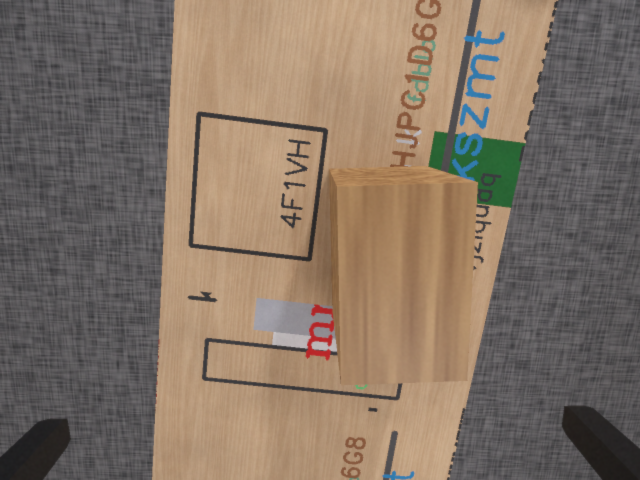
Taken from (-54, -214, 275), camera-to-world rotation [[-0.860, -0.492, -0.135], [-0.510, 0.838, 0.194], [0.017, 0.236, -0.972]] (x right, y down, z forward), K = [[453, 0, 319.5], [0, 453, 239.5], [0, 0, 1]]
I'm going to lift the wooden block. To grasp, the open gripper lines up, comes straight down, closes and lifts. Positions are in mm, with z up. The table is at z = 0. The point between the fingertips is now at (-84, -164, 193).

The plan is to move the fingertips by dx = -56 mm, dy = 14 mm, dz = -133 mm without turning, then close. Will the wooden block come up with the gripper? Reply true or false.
true

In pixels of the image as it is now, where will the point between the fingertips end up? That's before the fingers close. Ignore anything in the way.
(394, 328)

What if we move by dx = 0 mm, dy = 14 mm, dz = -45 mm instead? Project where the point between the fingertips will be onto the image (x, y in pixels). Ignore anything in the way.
(292, 367)

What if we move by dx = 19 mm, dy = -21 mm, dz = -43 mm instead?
(296, 243)
